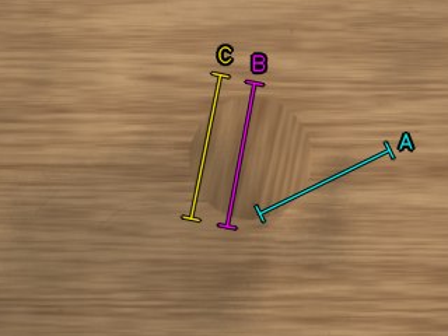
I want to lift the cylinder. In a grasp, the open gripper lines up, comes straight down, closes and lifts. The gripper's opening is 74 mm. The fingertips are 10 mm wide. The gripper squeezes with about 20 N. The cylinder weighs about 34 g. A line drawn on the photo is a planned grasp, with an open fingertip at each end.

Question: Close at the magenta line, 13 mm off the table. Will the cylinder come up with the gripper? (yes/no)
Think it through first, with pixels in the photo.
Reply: Open fingertips: (227, 226) and (254, 83)
Way in: clear.
The fingers overlap it by 7 mm from their tips.
Width at the pads: 59 mm
Once gripped, the pads press on it about 5° from head-on.
Weight: about 34 g
Center of mass: (252, 158), 6 mm horizontally from the middle of where it's gripped
The pads can hold that.
Answer: yes
